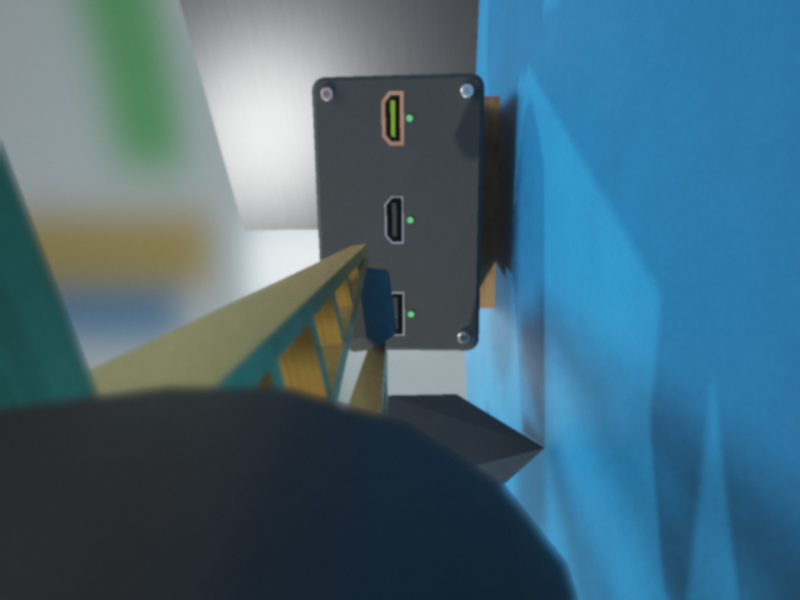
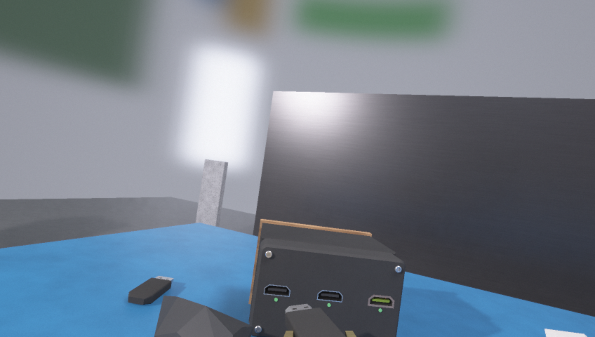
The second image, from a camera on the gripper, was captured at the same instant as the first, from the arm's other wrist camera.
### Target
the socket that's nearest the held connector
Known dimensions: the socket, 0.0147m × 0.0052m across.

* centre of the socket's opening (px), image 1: (395, 313)
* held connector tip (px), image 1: (385, 301)
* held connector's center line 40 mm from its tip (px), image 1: (358, 309)
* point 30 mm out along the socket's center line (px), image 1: (386, 339)
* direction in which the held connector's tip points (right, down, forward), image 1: [0.13, -0.04, 0.99]
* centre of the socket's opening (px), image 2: (277, 290)
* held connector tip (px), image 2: (298, 309)
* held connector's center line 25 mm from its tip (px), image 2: (314, 332)
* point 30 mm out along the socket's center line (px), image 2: (279, 313)
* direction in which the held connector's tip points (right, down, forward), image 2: [-0.28, 0.03, 0.96]
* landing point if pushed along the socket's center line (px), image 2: (294, 291)
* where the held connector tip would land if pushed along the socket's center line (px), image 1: (393, 285)

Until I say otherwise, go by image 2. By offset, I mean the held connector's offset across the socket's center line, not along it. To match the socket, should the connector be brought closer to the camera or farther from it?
Closer

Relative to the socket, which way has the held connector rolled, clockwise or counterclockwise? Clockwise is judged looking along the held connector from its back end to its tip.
counterclockwise

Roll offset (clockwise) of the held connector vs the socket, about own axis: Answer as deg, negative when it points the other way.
-8

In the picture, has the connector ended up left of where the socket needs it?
No

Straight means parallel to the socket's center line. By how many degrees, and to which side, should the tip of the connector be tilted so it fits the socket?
11° to the right

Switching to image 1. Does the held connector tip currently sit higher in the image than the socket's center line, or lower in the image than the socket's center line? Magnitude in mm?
higher, 10.0 mm

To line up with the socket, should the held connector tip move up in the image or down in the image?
down

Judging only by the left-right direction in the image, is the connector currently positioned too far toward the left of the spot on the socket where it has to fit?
Yes
